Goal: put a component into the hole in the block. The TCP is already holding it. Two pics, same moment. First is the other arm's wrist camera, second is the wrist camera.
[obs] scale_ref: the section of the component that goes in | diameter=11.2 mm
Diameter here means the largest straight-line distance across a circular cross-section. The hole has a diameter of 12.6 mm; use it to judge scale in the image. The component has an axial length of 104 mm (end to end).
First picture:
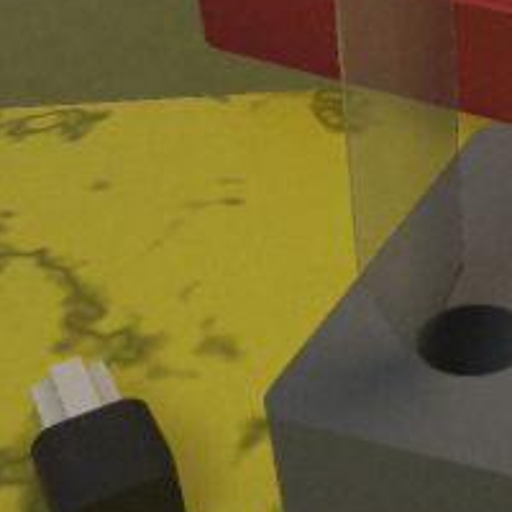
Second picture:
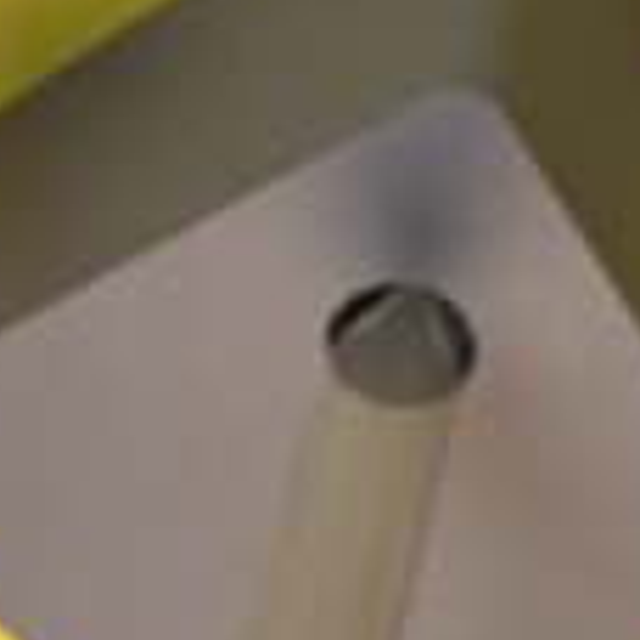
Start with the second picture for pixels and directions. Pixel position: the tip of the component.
[413, 297]
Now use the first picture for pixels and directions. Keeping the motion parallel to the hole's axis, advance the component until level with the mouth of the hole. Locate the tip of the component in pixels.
[416, 357]
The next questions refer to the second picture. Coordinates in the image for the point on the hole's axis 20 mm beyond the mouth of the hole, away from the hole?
[358, 513]
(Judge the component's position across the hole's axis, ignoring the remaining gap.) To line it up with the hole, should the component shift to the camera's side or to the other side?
the other side
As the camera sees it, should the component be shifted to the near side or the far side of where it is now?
the far side
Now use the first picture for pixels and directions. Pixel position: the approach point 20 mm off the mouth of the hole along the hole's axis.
[457, 180]
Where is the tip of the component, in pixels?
[414, 342]
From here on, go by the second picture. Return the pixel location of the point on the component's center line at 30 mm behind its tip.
[336, 572]
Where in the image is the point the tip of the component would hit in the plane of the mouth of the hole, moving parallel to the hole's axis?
[417, 281]
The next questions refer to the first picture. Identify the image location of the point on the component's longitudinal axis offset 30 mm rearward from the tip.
[399, 92]
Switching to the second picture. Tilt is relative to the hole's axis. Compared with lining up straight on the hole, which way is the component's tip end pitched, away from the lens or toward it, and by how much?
Toward the lens, 2.6°
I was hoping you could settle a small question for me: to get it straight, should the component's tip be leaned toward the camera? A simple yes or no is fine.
No
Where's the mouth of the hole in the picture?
[399, 347]
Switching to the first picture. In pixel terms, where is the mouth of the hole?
[473, 339]
